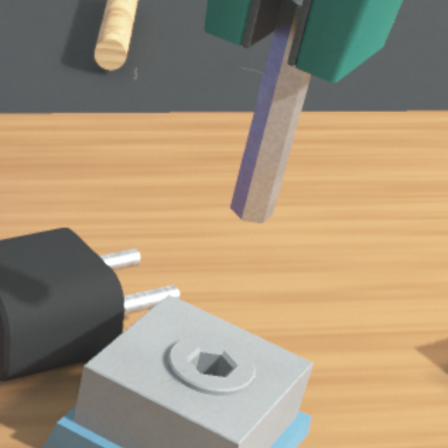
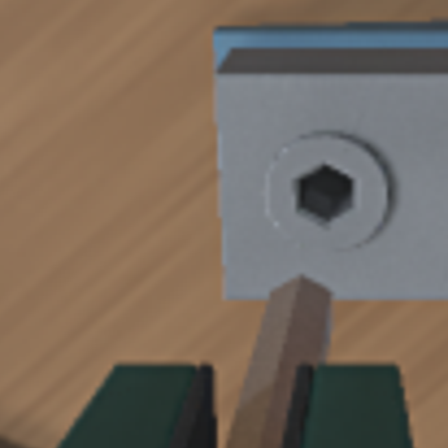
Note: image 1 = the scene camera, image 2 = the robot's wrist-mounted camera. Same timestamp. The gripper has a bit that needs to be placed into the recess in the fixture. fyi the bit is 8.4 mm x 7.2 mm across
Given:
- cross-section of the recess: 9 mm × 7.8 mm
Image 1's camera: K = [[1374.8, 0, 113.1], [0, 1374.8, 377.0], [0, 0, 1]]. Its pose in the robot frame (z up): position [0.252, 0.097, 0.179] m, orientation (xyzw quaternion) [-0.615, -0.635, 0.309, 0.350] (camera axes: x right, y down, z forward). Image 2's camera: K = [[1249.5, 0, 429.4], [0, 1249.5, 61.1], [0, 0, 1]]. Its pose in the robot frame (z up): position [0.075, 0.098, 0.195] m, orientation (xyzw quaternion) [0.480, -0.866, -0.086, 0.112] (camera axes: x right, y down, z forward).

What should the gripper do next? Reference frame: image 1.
It's lined up and straight, so guide it straight in.
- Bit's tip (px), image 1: [250, 213]
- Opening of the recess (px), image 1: [212, 361]
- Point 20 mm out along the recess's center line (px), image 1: [232, 281]
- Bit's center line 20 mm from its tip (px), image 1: [275, 119]
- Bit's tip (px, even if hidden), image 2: [302, 305]
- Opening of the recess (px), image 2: [326, 195]
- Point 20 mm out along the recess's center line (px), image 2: [314, 250]
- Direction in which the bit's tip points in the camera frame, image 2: [0.00, -0.26, 0.97]
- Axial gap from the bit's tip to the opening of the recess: 36 mm
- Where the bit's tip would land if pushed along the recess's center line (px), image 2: [326, 195]
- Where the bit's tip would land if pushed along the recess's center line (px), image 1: [212, 361]
